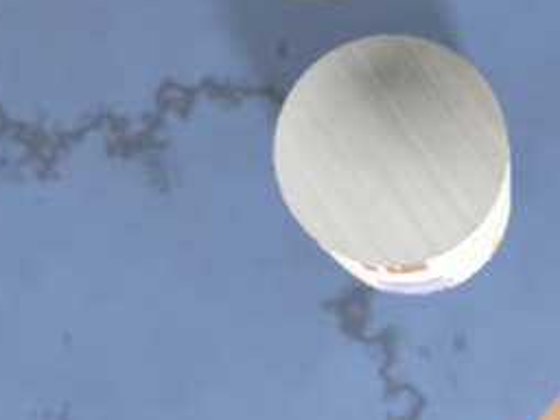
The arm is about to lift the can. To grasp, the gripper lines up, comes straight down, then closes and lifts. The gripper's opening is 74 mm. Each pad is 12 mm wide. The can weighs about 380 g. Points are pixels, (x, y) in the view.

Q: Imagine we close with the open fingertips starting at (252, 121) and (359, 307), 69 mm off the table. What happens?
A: A finger catches its edge, and pushes it aside.
